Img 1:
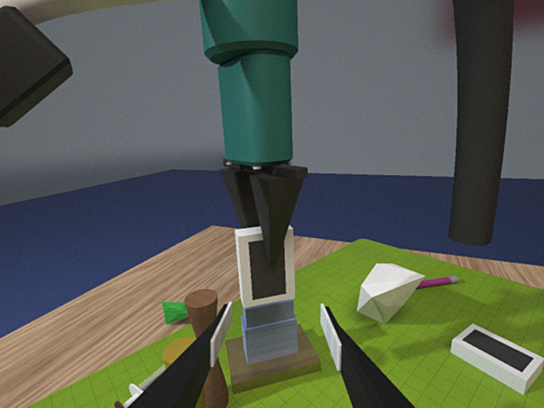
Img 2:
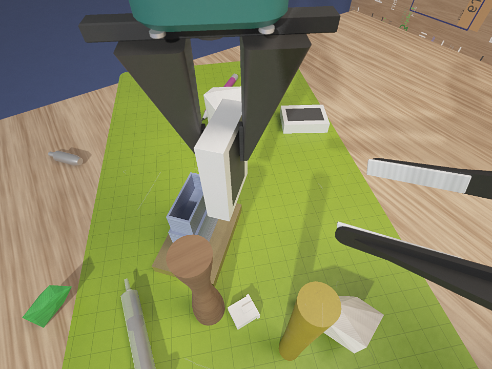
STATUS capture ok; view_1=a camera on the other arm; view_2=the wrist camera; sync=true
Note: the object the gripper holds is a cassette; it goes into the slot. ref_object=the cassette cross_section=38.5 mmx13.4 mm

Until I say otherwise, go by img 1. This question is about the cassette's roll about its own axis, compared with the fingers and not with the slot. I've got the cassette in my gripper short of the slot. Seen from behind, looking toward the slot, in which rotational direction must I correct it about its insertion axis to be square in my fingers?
Counter-clockwise
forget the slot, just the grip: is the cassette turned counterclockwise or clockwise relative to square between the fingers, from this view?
clockwise
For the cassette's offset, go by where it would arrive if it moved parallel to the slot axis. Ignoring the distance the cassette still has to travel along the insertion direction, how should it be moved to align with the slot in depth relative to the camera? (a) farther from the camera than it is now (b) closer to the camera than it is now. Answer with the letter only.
a
